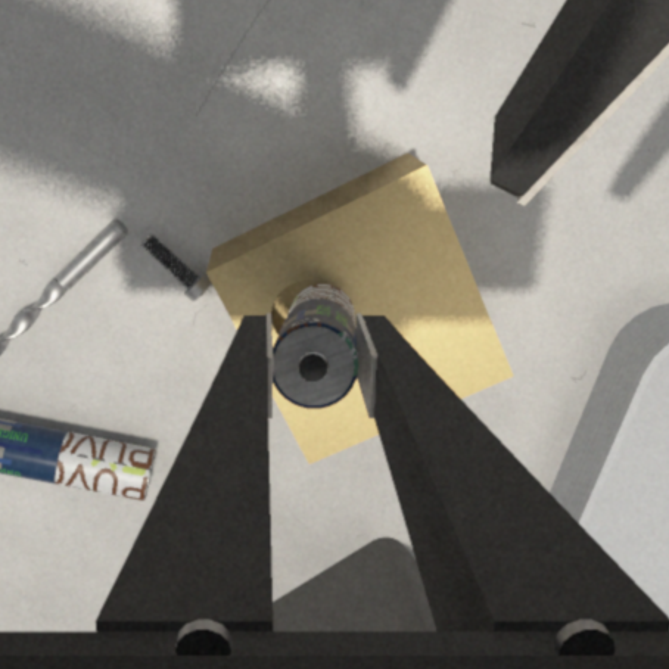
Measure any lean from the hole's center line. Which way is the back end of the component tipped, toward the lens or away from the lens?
Toward the lens
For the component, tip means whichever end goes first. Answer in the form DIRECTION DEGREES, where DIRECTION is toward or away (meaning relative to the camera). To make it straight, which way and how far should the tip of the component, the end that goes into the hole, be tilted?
toward 10.2
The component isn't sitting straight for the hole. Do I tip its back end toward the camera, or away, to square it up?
Away
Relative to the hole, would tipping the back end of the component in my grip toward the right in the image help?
Yes
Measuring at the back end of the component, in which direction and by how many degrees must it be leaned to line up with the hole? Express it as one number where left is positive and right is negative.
-4.0°
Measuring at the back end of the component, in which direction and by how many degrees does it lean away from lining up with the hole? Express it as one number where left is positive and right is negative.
+4.0°
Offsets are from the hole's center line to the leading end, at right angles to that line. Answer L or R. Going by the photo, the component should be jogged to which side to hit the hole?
L
